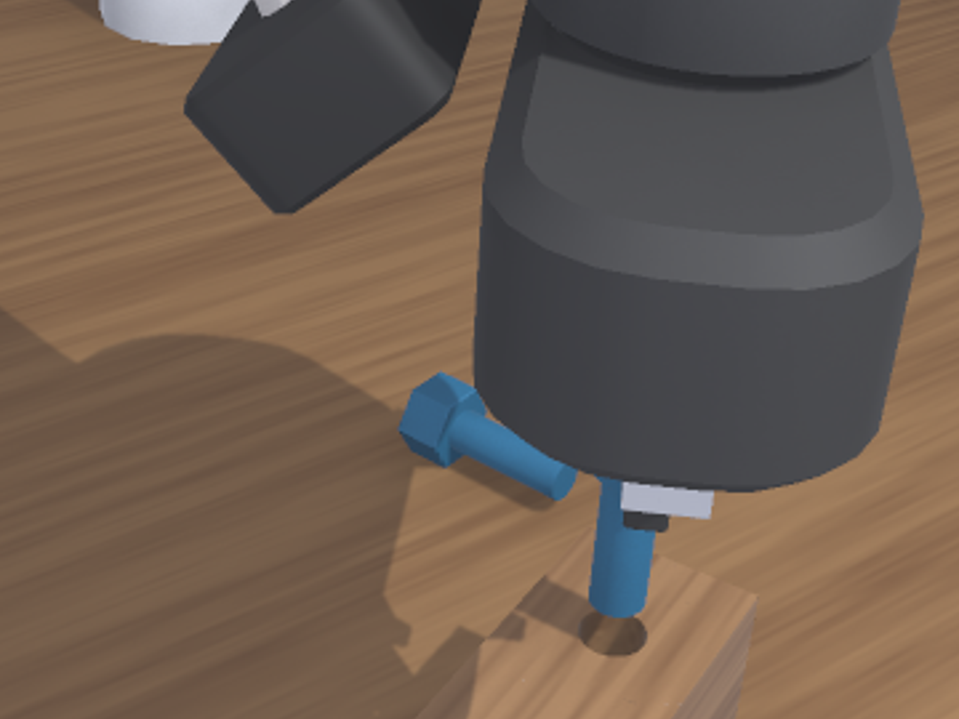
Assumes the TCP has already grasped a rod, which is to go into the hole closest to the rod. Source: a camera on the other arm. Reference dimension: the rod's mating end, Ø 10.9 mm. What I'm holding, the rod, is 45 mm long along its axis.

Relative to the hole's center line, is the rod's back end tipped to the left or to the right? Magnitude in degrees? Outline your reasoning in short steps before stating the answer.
Tip at [617, 598]
10 mm back along its center line: [622, 557]
If it were straight, that would be at [622, 557]
The difference has a component of 0.1 px to the right
At about 5.4 px/mm, that's 0.1 / 5.4 = 0.0 mm
Its back end leans asin(0.0 / 10) = 0° that way
Answer: 0 degrees

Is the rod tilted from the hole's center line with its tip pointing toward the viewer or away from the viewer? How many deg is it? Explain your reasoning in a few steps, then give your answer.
Tip at [617, 598]
10 mm back along its center line: [622, 557]
If it were straight, that would be at [622, 557]
The difference has a component of 0.0 px toward the viewer
At about 3.44 px/mm, that's 0.0 / 3.44 = 0.0 mm
Its back end leans asin(0.0 / 10) = 0° that way
Answer: 0 degrees

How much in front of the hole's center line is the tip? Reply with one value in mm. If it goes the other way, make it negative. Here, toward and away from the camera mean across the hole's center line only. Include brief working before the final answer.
Tip at [617, 598], hole at [612, 632]
Gap along the axis ≈ 8.7 mm
Pushed straight in, it lands at [612, 632]
Its miss has a component of 0.0 px toward the viewer
Scale that way ≈ 3.53 px/mm
Offset = 0.0 / 3.53 = 0.0 mm
Answer: 0.0

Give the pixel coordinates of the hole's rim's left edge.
[577, 627]

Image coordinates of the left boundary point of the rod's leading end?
[588, 594]

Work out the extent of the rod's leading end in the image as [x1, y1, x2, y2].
[588, 579, 645, 617]

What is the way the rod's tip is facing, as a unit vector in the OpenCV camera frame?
[-0.07, 0.83, 0.55]

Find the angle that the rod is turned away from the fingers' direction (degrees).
0

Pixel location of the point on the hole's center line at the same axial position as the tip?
[617, 598]
